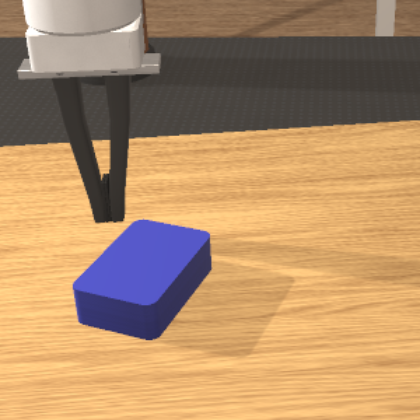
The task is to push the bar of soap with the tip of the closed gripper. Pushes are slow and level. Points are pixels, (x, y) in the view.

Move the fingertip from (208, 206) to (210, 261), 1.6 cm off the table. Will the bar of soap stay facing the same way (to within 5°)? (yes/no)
no
